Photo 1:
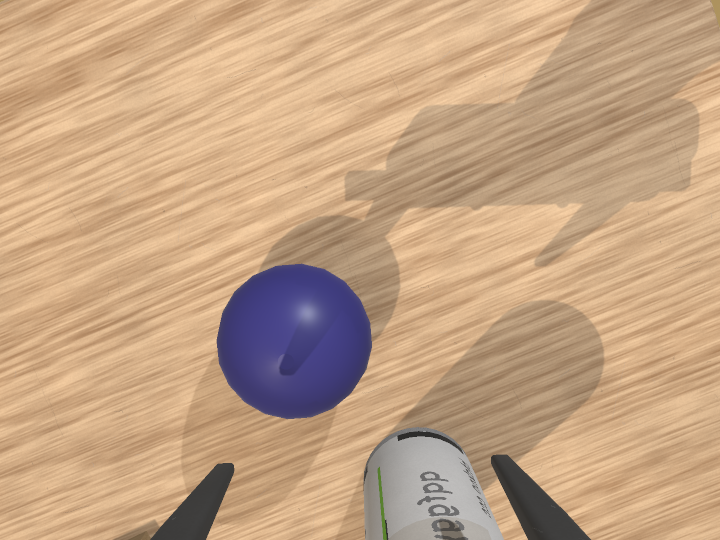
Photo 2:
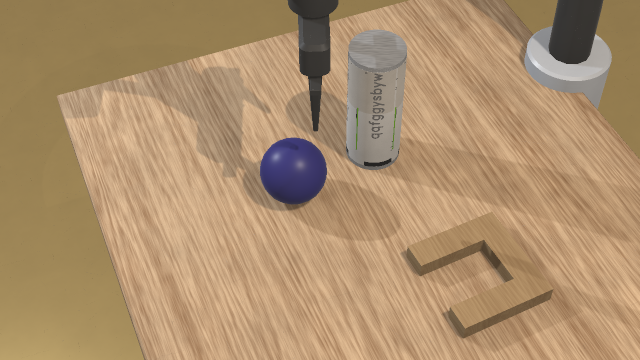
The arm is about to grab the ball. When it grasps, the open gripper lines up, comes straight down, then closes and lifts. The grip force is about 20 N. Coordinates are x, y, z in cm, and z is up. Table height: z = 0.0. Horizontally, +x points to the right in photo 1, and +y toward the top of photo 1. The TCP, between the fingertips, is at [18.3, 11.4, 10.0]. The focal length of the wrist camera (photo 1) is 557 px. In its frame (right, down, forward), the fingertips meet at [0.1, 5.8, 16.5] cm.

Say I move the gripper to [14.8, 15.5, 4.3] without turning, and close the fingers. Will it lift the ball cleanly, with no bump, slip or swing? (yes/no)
no

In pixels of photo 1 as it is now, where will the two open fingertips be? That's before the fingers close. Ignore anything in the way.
[173, 296] and [368, 290]

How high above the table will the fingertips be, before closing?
4.3 cm
